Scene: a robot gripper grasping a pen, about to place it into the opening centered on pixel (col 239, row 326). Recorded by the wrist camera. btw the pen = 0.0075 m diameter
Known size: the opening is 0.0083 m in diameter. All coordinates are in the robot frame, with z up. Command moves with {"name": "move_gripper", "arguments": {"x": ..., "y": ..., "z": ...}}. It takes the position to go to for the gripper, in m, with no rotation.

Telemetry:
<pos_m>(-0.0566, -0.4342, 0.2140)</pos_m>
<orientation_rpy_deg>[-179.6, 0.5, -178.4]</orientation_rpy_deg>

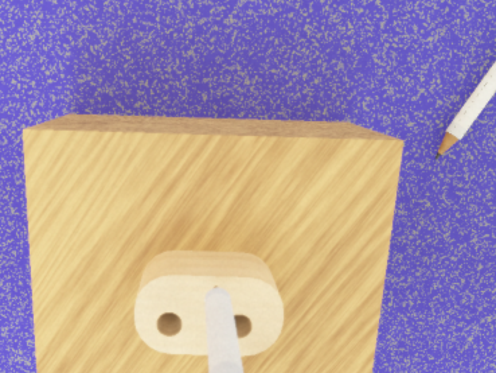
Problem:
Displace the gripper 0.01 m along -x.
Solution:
{"name": "move_gripper", "arguments": {"x": -0.0666, "y": -0.4342, "z": 0.2140}}
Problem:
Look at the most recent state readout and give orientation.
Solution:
[-179.6, 0.5, -178.4]
